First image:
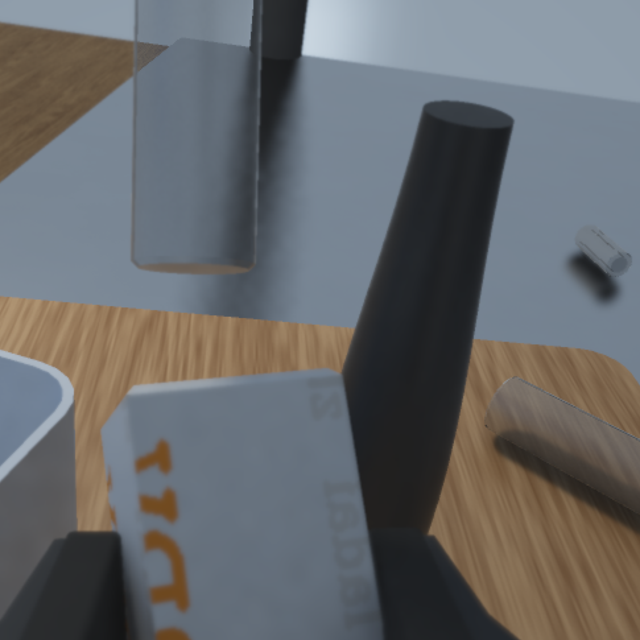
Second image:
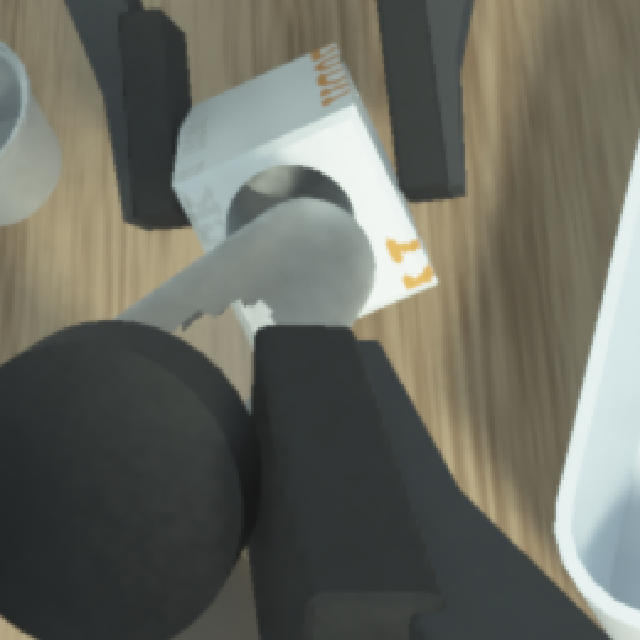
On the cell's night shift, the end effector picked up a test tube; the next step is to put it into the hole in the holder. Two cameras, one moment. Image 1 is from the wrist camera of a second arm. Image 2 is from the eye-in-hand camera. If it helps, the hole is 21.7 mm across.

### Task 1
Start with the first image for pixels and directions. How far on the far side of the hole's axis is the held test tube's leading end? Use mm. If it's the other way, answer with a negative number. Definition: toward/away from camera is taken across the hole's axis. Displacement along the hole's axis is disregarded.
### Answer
0
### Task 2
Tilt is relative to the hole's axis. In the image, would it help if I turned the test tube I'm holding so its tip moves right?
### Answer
Yes
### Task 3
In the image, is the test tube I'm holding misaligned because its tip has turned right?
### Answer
No
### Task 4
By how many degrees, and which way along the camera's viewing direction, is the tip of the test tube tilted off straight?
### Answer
12° away from the camera
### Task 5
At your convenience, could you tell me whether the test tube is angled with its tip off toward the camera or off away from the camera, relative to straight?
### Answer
Away
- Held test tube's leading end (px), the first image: (193, 269)
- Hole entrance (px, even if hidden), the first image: (222, 391)
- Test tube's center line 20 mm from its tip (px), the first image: (195, 147)
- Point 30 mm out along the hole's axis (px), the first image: (198, 217)
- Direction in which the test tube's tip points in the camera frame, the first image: [-0.02, 1.00, 0.05]
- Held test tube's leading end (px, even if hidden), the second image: (308, 265)
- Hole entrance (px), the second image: (291, 227)
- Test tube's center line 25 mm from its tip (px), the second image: (281, 293)
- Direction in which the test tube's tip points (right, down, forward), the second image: [0.26, -0.02, 0.96]
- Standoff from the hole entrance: 21 mm
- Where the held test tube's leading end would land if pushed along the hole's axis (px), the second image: (302, 222)
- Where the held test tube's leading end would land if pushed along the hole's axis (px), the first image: (210, 392)
